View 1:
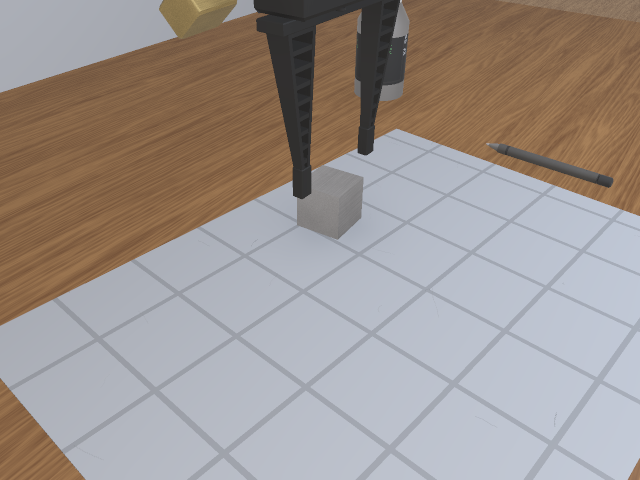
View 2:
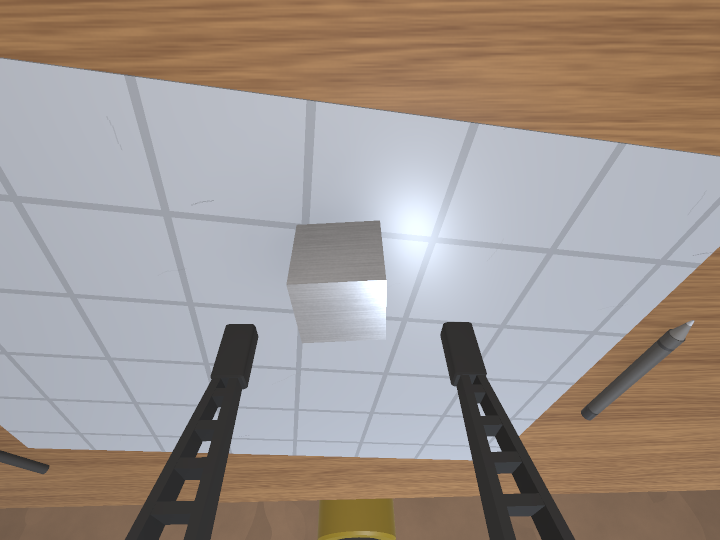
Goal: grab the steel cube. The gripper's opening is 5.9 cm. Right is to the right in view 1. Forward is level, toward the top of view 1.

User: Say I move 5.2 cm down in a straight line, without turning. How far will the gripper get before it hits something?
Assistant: About 3.6 cm
